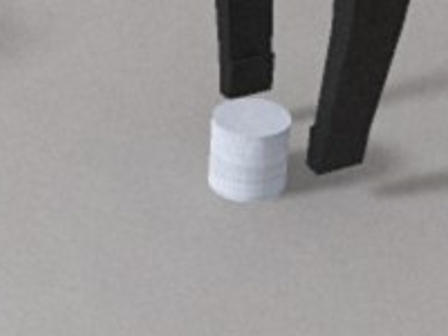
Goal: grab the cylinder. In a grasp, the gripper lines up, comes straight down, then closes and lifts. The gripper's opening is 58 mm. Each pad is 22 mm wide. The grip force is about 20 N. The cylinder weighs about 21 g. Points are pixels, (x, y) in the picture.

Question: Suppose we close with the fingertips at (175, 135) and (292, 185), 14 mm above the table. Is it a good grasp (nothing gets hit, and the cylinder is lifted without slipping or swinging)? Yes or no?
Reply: Yes
